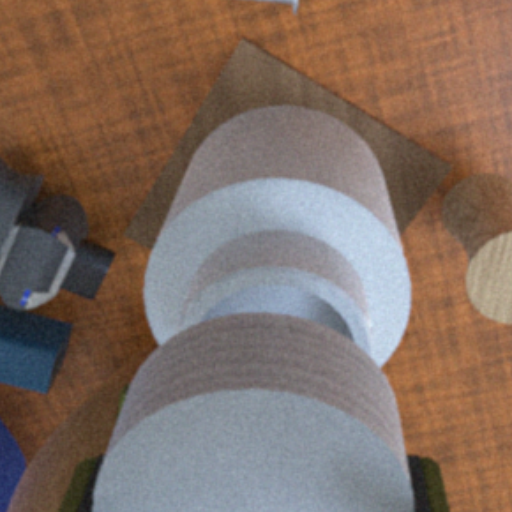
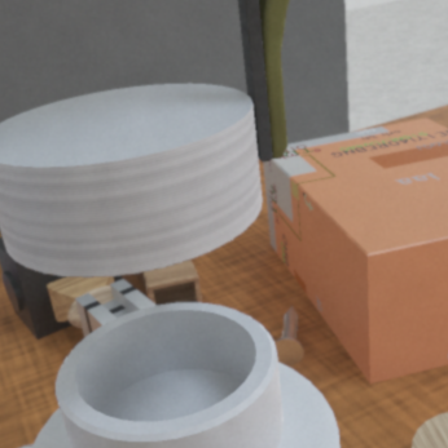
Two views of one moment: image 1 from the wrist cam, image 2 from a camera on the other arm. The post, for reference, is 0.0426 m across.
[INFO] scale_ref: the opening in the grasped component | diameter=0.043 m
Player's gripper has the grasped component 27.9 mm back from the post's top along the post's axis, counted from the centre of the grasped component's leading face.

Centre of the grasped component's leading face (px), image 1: x=261, y=427
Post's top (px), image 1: x=273, y=356
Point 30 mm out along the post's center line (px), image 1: x=265, y=468
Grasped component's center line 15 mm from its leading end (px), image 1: x=255, y=501
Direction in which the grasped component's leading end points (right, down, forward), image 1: [0.00, -0.34, 0.94]
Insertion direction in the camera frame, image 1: [0.00, -0.34, 0.94]
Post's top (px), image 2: x=165, y=359
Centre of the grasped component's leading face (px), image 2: x=134, y=214
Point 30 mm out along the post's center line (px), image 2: x=138, y=217
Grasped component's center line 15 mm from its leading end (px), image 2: x=119, y=135
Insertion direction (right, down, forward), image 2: [0.12, 0.89, 0.44]
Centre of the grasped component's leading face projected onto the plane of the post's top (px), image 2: x=158, y=340
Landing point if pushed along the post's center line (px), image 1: x=270, y=328

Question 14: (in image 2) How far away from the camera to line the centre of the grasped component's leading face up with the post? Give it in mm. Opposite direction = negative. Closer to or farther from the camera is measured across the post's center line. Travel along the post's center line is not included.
-7

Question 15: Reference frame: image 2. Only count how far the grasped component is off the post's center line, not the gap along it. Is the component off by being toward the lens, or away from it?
Away from the lens, 7 mm.

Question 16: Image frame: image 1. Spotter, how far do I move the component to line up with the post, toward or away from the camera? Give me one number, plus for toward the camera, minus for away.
-7 mm

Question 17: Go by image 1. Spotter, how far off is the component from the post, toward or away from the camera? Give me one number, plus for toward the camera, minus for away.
+7 mm
